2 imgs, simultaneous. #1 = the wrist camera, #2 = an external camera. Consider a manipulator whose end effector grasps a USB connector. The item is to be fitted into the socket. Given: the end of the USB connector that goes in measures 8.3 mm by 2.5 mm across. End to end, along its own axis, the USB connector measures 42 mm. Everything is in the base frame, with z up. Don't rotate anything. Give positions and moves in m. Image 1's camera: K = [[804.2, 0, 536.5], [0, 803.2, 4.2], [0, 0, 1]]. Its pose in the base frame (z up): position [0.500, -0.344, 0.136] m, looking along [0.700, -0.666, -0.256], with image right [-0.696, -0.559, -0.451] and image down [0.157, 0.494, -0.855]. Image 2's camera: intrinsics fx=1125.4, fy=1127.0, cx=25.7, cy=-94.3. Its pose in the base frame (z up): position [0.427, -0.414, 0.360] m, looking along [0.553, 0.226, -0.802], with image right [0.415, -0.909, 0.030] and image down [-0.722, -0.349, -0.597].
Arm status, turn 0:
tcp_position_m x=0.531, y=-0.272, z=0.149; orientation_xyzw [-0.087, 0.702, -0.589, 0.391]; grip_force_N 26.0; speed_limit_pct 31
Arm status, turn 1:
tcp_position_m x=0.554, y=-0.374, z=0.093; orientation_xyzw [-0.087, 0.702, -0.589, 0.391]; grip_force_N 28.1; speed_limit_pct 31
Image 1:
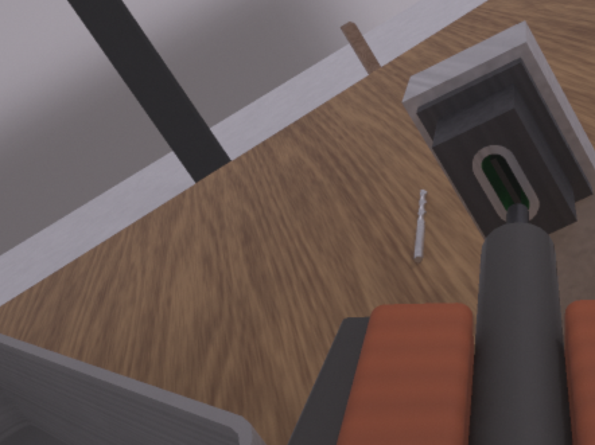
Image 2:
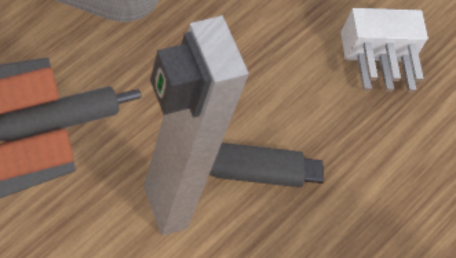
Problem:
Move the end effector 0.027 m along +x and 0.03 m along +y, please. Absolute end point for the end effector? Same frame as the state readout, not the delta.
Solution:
x=0.581, y=-0.344, z=0.093
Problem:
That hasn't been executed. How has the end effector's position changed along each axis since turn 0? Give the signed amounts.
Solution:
x=0.023, y=-0.102, z=-0.056
